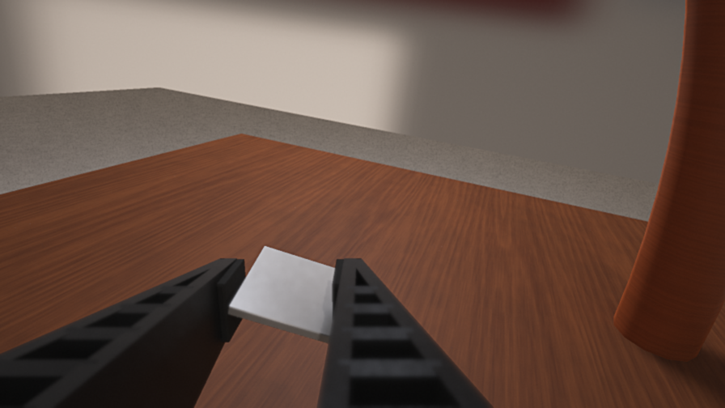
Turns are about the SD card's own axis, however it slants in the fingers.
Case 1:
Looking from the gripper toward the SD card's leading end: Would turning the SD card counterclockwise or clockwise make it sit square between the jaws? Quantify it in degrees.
Counterclockwise, 19°
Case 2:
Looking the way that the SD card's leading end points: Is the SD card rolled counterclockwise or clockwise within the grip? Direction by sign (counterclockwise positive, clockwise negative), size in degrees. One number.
-19
